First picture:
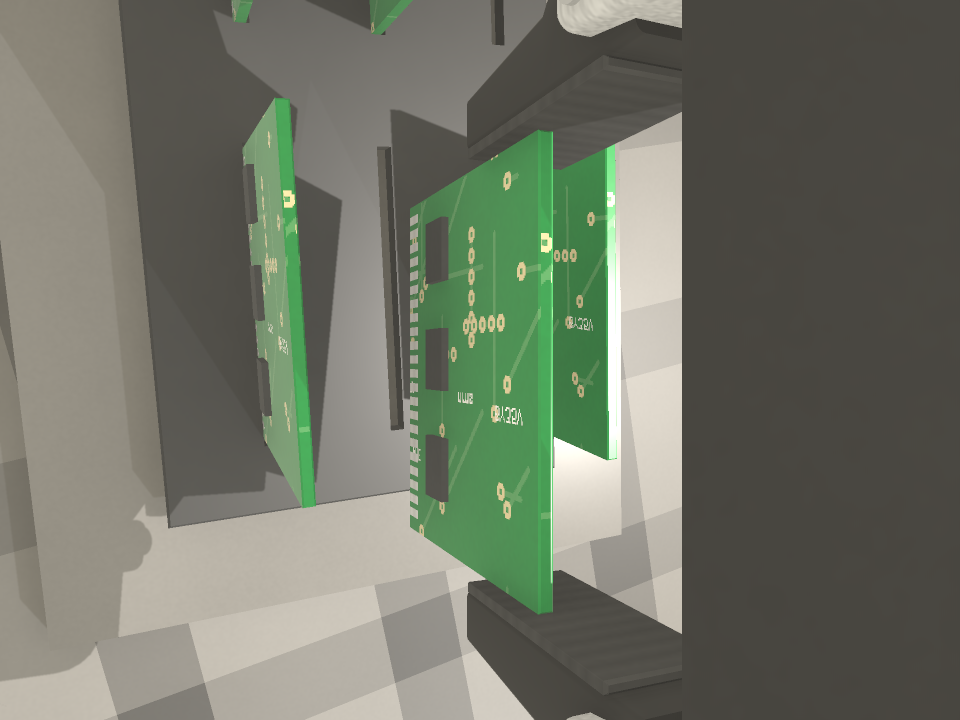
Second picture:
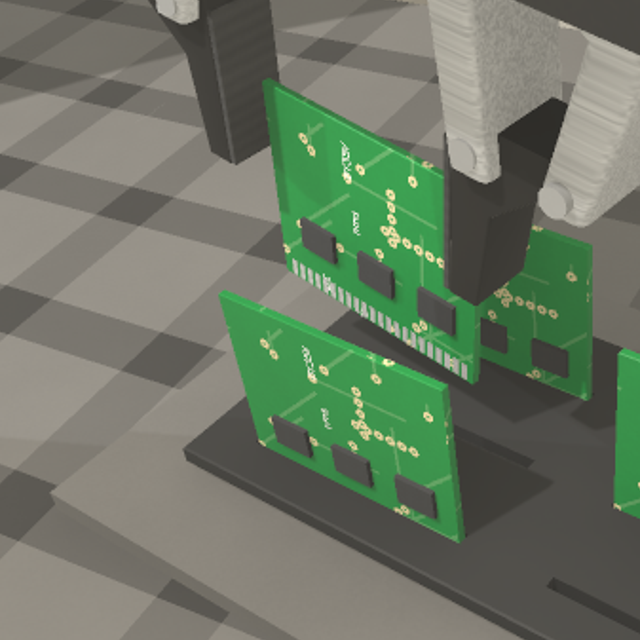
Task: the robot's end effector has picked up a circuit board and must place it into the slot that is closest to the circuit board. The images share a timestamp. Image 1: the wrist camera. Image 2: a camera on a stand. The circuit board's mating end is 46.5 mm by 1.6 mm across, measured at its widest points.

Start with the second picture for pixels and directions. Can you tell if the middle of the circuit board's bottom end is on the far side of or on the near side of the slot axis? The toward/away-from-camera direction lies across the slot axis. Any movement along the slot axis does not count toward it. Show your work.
The second picture: leading end at (379, 323), slot at (427, 417)
The first picture: leading end at (414, 367), slot at (390, 292)
Let g be the gap along the axis, d the offset away from the second picture's camera, and s the offset to the right in the second picture
s ≈ -6.3 mm
In the second picture it looks 18.4 mm out along the axis: 0.73 g + 0.68 d + 0.01 s = 18.4
In the first picture it looks 4.6 mm out along the axis: 0.28 g - 0.58 d - 0.76 s = 4.6
Solving: g = 17.2 mm, d = 8.6 mm
So: Far side
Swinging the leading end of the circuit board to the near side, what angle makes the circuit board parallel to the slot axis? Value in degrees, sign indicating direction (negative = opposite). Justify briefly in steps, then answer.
If it were straight, the circuit board would be seen about 52° from end-on
It's seen about 47° from end-on
Its tail end leans 52 - 47 = 5° to the near side, so its leading end points to the far side
So: 5
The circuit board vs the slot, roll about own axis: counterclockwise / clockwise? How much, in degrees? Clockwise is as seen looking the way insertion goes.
Clockwise, 5°
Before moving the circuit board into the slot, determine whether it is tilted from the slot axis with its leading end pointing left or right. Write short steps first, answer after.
Leading end at (379, 323)
30 mm back along its center line: (371, 188)
If it were straight, that would be at (356, 180)
The difference has a component of 13.8 px right
At about 6.09 px/mm, that's 13.8 / 6.09 = 2.3 mm
Its tail end leans asin(2.3 / 30) = 4° that way, so its leading end points left
So: Left
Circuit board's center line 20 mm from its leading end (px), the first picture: (466, 369)
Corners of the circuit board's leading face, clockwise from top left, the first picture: (409, 211), (419, 212), (419, 523), (409, 523)
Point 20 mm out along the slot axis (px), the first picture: (429, 296)
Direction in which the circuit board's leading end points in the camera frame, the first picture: [-0.39, 0.00, 0.92]
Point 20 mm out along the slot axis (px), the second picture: (416, 335)
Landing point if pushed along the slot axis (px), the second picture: (390, 393)
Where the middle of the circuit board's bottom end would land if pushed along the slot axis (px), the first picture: (383, 354)
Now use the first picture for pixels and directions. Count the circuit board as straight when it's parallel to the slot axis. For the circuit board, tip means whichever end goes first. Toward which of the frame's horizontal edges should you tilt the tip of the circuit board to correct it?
Toward the top edge
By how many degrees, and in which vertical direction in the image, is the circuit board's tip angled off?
7° down
